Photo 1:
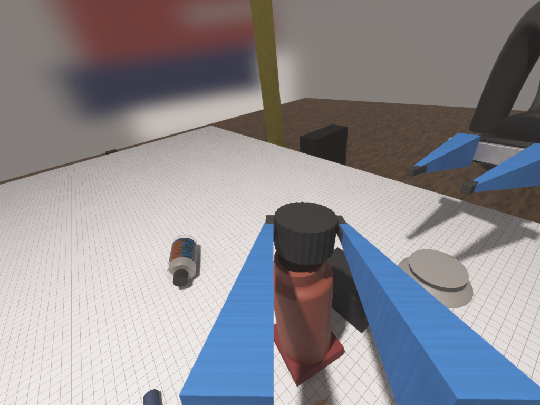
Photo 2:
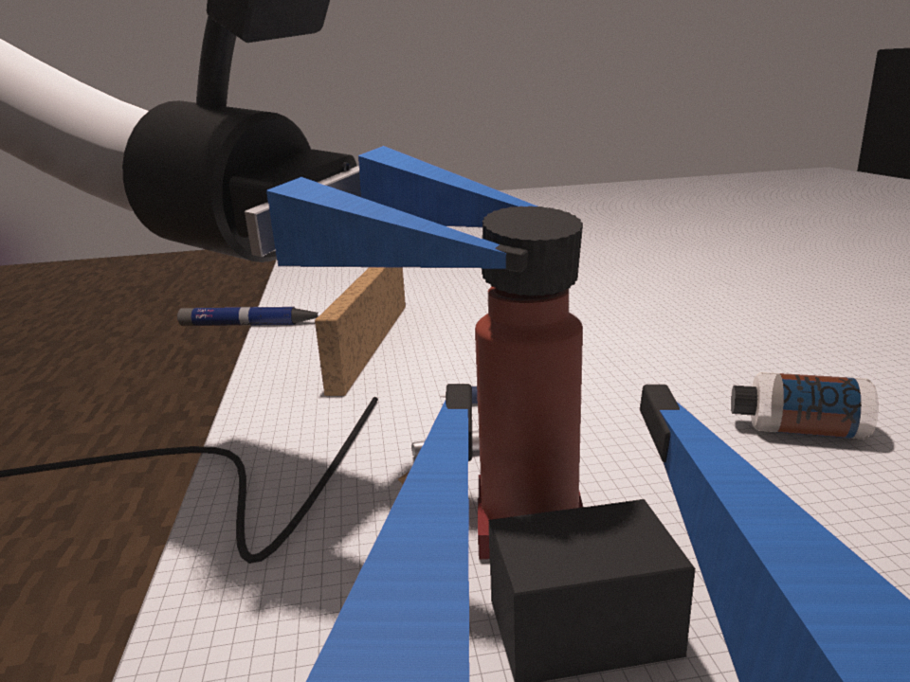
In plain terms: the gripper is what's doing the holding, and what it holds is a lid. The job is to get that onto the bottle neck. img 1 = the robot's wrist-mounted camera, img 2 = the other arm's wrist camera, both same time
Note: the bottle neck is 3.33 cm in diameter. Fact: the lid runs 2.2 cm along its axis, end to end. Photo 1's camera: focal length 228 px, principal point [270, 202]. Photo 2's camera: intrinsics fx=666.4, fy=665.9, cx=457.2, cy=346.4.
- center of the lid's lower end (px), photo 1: [303, 245]
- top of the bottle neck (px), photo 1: [298, 255]
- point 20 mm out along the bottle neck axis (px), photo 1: [297, 232]
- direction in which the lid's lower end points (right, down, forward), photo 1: [0.00, 0.90, 0.44]
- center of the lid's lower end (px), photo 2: [529, 274]
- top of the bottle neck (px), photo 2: [528, 289]
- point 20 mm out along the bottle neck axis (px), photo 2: [527, 240]
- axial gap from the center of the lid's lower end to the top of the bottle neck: 7.2 mm
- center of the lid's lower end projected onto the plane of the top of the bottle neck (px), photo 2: [529, 292]
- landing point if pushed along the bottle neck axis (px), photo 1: [303, 252]

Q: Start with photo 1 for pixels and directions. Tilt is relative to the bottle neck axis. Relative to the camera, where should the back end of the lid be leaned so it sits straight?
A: Toward the camera

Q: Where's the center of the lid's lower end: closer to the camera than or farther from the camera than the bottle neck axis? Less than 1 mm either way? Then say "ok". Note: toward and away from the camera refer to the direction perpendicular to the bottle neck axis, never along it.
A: farther

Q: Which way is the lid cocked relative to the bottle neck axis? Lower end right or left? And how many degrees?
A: left, 6 deg
